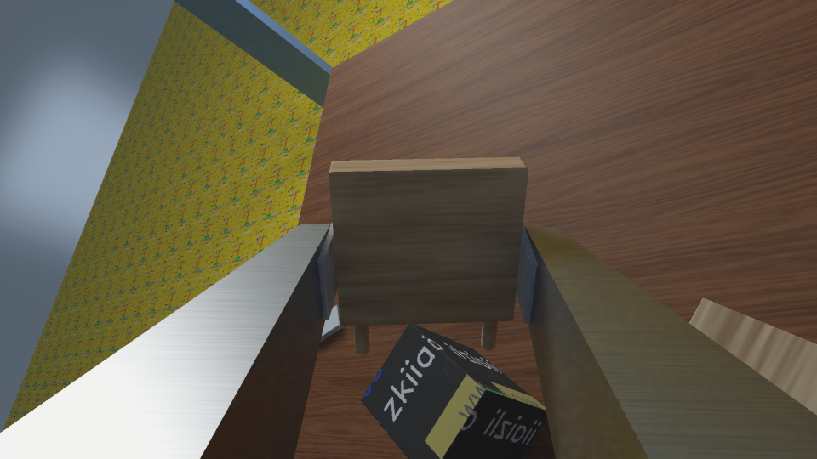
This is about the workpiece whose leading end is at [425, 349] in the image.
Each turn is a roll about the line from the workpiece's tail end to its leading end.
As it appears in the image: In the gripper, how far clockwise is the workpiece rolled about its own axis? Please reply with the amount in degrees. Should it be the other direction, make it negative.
-4.8
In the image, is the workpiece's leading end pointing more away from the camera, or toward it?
away
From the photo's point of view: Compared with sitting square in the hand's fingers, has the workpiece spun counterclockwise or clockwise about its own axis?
counterclockwise
